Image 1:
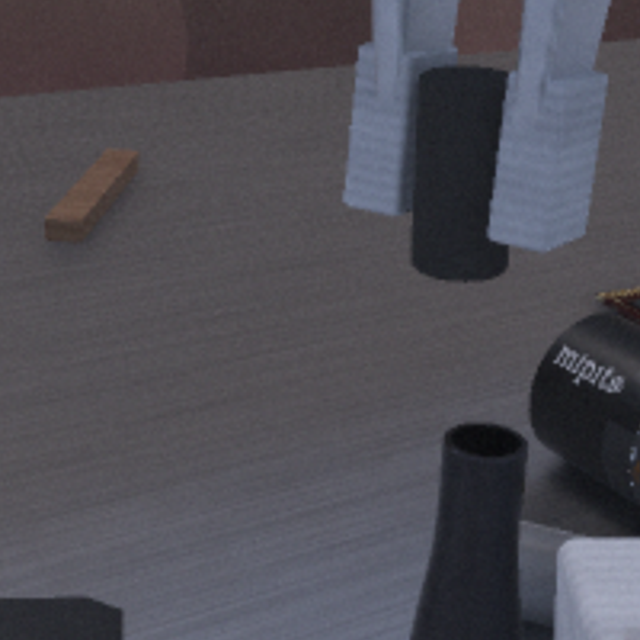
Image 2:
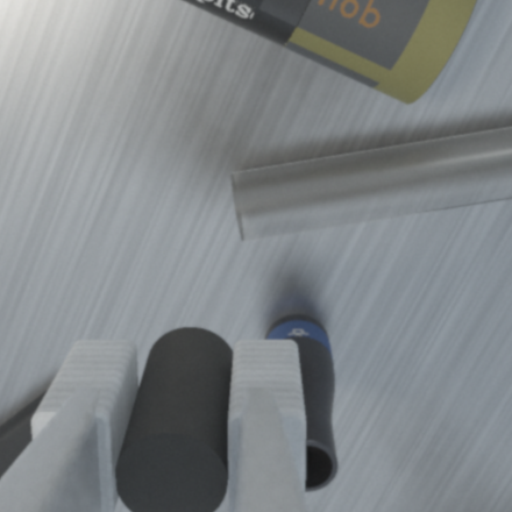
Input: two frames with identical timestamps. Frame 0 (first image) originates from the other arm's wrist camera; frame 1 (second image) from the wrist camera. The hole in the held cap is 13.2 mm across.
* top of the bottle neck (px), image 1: (486, 440)
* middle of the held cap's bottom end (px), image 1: (458, 264)
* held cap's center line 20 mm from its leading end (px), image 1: (465, 145)
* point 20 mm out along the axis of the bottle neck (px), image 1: (498, 309)
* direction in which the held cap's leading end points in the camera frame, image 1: [-0.03, 0.93, 0.38]
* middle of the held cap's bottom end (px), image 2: (192, 366)
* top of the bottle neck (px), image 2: (307, 467)
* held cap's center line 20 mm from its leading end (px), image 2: (179, 434)
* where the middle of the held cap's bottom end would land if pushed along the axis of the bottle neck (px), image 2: (197, 332)
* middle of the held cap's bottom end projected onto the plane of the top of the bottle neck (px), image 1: (452, 339)

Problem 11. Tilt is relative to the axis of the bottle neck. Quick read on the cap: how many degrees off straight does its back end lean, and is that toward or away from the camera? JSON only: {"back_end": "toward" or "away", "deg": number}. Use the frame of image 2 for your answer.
{"back_end": "away", "deg": 2}

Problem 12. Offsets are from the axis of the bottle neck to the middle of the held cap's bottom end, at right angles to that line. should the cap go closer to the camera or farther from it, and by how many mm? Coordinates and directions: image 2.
farther from the camera, 29.7 mm

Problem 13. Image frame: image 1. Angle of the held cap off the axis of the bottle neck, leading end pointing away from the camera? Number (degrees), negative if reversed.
1

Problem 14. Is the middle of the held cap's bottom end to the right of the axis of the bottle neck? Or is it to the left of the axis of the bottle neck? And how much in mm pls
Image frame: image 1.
6.5 mm left

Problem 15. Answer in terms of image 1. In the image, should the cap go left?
No

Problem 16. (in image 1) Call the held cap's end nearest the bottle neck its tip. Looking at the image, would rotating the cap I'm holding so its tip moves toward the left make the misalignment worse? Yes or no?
No
